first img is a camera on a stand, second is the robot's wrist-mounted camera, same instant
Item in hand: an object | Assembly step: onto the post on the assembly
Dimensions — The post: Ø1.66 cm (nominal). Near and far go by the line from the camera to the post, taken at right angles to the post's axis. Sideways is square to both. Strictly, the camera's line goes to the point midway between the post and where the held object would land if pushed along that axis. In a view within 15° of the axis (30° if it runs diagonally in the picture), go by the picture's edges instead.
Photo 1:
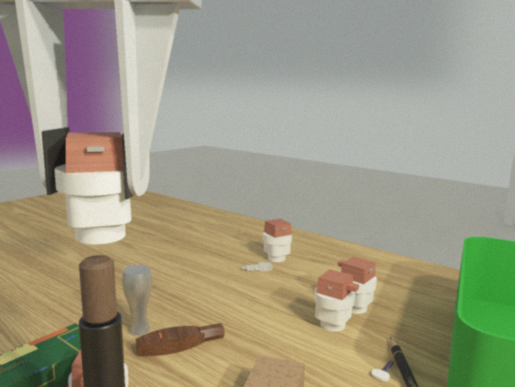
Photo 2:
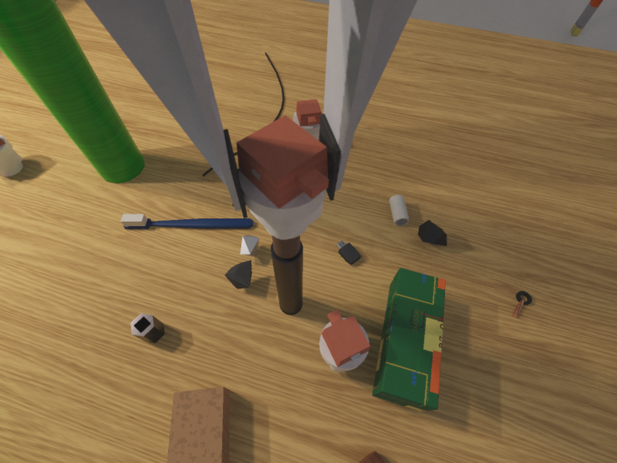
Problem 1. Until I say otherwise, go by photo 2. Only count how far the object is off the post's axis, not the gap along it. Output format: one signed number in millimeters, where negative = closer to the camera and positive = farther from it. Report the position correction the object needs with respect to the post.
6

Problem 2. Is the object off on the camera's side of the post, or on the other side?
the camera's side

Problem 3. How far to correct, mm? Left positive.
1 mm

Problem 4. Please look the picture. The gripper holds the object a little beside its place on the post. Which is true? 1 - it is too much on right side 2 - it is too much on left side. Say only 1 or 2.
1
